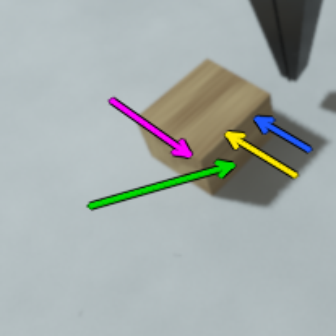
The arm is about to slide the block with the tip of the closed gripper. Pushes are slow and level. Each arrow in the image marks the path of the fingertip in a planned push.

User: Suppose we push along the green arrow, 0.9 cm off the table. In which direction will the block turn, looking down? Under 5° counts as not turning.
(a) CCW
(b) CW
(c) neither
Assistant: a
